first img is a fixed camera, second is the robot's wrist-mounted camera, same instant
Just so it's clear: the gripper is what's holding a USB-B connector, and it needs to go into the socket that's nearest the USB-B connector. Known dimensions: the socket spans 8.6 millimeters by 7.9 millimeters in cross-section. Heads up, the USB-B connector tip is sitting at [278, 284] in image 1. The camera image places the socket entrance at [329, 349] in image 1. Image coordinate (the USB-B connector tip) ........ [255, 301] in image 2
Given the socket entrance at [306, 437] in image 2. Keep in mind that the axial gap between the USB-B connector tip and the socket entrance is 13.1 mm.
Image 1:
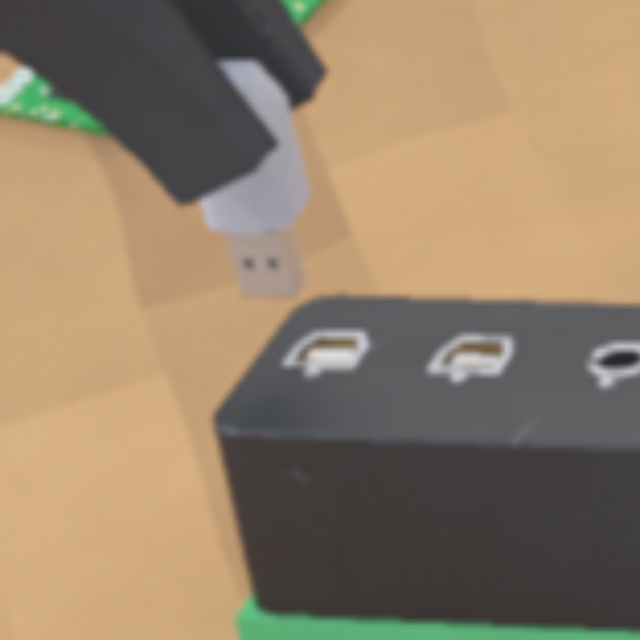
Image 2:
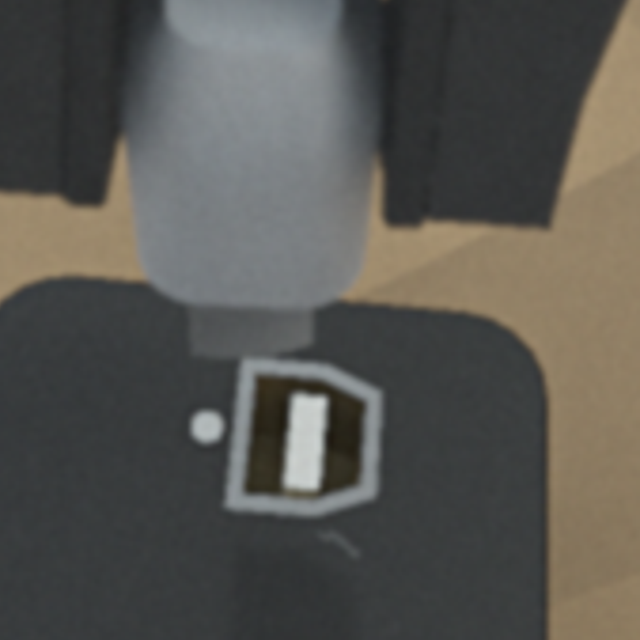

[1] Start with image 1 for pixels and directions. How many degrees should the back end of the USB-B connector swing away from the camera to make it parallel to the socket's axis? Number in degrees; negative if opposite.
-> 1.4

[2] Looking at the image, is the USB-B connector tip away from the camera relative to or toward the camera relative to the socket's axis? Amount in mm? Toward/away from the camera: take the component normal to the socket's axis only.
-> toward, 2.2 mm

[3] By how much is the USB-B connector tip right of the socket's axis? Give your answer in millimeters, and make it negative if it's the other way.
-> -5.1

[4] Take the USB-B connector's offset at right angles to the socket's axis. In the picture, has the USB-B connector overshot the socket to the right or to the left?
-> It has overshot to the left.

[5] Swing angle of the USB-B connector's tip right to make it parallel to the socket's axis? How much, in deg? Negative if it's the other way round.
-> -1.8

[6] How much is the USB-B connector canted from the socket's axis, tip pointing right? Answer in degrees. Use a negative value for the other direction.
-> 1.8
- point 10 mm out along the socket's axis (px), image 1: [316, 289]
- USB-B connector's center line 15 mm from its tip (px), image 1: [254, 193]
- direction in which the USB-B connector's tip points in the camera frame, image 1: [0.07, 0.83, 0.55]
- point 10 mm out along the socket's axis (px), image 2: [315, 379]
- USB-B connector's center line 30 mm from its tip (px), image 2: [255, 25]
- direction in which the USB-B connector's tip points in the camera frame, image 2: [-0.06, 0.60, 0.80]
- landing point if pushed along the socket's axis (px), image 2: [249, 382]
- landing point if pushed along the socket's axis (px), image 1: [295, 363]
